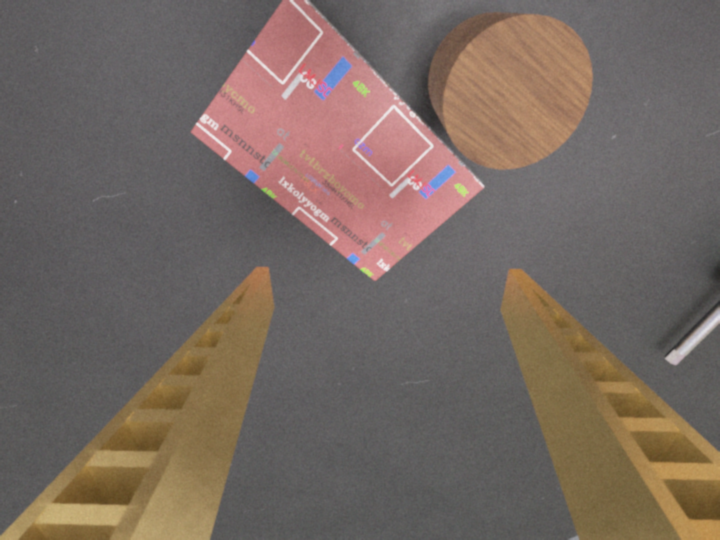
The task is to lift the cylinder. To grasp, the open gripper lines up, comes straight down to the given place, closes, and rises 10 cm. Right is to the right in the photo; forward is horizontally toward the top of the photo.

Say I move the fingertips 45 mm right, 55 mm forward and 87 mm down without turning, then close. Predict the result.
It's held firmly, and lifts cleanly.

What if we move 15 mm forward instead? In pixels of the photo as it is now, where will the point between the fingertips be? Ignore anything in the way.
[388, 250]

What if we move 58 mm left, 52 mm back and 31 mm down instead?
[255, 340]

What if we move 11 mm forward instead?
[388, 260]

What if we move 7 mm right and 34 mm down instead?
[403, 240]

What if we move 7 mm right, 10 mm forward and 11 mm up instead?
[411, 283]

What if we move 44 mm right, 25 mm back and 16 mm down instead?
[496, 319]

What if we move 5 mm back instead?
[386, 301]

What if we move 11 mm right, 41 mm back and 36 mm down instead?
[406, 318]
